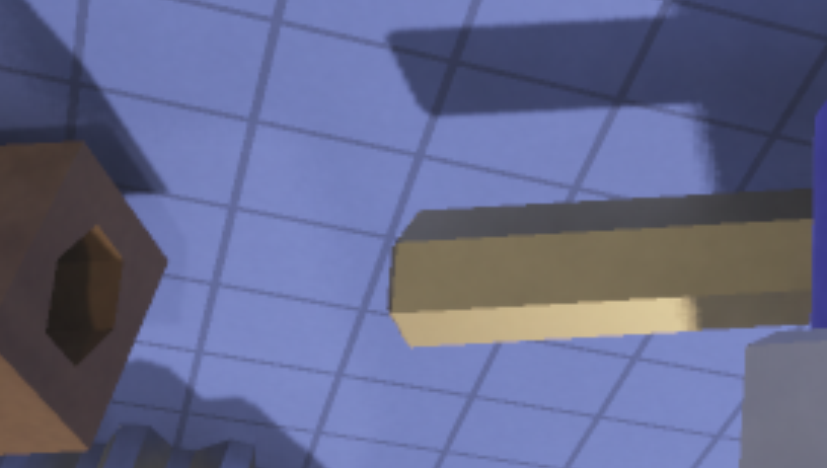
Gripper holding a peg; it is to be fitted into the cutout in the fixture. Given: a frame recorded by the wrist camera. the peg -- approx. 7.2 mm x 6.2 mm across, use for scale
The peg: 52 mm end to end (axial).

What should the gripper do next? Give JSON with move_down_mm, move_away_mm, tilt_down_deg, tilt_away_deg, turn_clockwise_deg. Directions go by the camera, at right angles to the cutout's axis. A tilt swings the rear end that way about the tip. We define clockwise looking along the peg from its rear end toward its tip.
{"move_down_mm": 0.0, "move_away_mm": -0.1, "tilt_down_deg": 0, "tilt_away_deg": 0, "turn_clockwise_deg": 0}
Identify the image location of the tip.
[406, 278]
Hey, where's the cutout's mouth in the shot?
[86, 294]
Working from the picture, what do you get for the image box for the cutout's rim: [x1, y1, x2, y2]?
[47, 228, 122, 363]
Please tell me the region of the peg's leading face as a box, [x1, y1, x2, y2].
[387, 224, 424, 333]
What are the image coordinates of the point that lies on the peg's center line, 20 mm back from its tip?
[764, 257]
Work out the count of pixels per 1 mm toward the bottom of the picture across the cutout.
19.4
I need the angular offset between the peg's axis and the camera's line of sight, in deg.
70 degrees
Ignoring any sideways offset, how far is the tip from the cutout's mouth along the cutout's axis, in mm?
17.9 mm
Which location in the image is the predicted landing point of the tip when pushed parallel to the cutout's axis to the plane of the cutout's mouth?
[87, 295]
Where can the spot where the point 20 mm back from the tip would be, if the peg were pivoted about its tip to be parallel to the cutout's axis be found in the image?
[764, 259]
